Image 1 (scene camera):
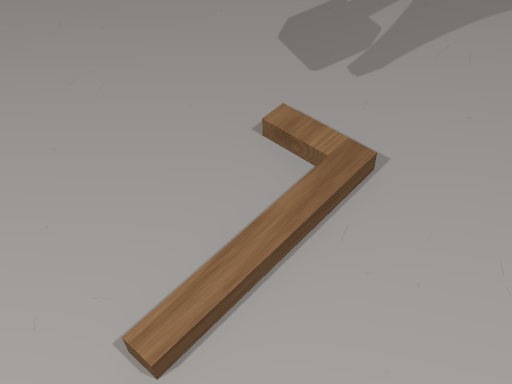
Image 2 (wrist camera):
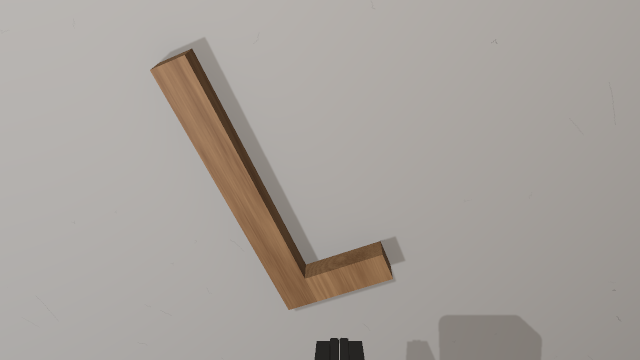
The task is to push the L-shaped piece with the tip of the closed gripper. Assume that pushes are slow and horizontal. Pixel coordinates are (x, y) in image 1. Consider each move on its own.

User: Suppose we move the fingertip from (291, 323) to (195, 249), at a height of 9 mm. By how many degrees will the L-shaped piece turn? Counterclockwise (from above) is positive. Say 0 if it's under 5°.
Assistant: -22

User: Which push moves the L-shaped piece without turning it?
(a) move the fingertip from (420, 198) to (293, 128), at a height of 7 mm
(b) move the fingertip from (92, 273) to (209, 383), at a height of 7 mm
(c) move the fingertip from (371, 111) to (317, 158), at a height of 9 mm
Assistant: (c)

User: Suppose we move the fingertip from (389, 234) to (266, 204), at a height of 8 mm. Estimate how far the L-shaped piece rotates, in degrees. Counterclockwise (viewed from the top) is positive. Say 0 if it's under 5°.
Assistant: 6

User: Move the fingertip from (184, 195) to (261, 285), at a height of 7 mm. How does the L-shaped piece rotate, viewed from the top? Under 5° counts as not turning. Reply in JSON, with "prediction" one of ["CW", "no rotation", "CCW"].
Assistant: {"prediction": "CCW"}

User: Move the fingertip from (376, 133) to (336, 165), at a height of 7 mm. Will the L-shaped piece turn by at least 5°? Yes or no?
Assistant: No

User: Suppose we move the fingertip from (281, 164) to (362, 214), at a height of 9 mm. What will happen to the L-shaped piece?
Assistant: It slides, and turns clockwise by about 25° (seen from above).
